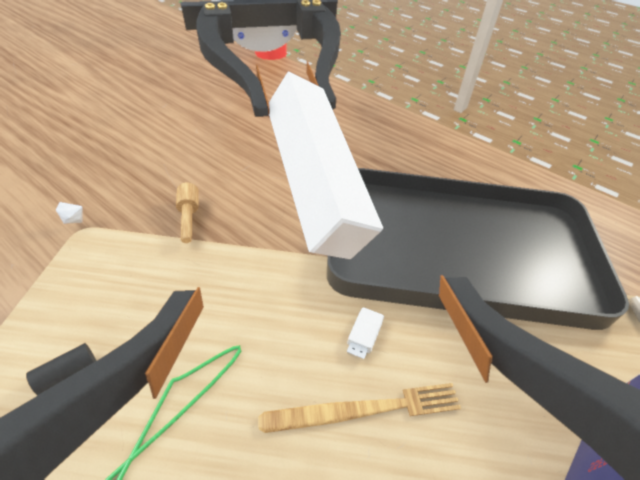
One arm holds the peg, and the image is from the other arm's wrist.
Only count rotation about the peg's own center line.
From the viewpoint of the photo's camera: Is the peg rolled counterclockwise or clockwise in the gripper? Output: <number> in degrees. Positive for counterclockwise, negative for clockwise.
-31
